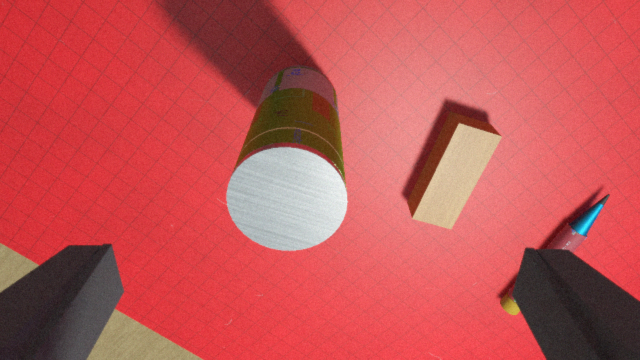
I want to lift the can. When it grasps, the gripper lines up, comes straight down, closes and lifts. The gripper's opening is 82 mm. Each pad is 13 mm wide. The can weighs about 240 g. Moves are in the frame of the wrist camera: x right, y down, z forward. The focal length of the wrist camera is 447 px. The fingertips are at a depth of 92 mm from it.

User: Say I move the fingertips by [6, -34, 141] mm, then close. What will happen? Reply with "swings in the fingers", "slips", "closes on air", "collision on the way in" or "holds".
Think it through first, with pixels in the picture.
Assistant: Open fingertips: [252, 149] and [410, 150]
Their height above the table: 90 mm
Way in: a finger hits the can at [239, 202].
Answer: collision on the way in
